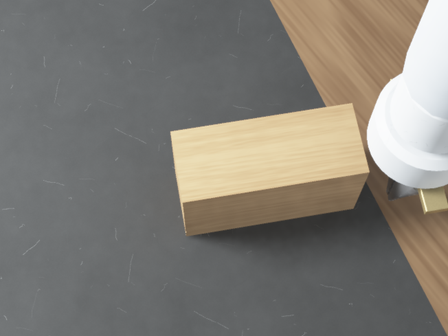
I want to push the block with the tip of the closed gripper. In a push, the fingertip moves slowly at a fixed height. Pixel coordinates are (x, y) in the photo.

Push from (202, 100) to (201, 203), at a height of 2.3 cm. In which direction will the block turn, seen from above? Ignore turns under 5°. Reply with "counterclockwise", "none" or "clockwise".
counterclockwise
